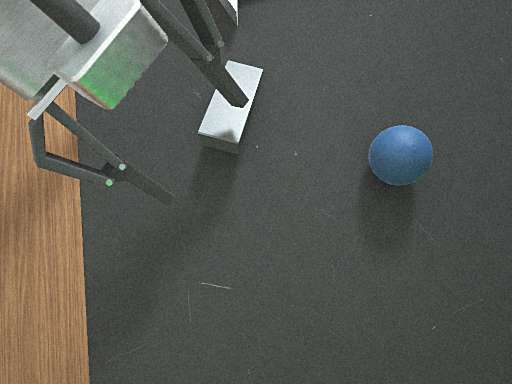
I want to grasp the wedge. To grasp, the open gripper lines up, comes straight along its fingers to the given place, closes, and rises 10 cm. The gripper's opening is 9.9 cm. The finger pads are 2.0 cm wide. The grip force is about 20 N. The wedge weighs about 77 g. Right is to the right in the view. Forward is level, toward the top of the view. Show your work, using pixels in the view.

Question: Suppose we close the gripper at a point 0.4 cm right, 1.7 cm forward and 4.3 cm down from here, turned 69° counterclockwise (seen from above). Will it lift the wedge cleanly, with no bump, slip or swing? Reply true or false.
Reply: Open fingertips: [188, 107] and [239, 185]
Their height above the table: 1.5 cm
Way in: clear.
The fingers overlap it by 2.2 cm from their tips.
They meet a corner or a slope.
That's too steep for friction to hold.
Answer: false
